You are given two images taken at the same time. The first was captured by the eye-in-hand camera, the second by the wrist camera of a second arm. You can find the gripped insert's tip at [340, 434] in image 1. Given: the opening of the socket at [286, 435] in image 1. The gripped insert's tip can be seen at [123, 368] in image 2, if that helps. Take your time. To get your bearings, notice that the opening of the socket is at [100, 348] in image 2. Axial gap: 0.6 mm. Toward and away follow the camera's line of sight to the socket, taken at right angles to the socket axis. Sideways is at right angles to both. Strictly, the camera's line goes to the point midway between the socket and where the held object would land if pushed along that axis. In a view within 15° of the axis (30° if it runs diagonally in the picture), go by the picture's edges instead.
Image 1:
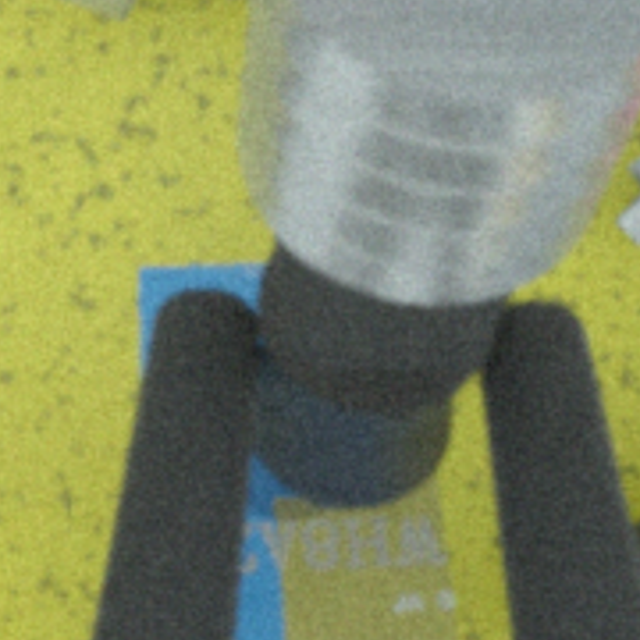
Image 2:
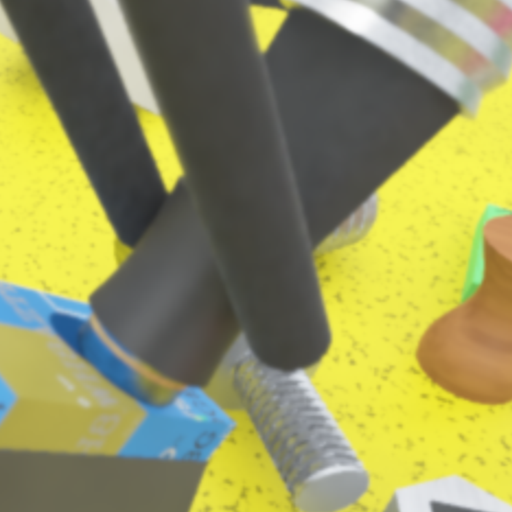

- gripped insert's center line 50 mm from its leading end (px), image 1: [409, 180]
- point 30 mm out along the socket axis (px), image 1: [296, 297]
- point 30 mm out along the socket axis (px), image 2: [212, 192]
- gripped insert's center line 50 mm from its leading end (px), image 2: [344, 93]
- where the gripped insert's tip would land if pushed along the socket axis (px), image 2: [121, 371]
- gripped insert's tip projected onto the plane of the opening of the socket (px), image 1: [340, 436]
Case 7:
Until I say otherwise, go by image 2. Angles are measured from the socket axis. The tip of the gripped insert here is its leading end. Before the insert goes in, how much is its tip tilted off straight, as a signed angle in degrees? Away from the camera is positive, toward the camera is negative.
+2.2°
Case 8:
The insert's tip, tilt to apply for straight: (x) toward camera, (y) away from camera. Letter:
x
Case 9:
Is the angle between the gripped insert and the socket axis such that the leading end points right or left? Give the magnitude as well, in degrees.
left, 2.3°
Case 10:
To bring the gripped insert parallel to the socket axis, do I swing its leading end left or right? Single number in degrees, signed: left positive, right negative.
-2.3
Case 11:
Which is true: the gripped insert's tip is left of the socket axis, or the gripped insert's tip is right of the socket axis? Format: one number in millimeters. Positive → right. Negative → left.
+4.7
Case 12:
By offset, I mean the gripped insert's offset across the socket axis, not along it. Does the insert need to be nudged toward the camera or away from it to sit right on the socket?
Away from it
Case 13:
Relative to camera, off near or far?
Near
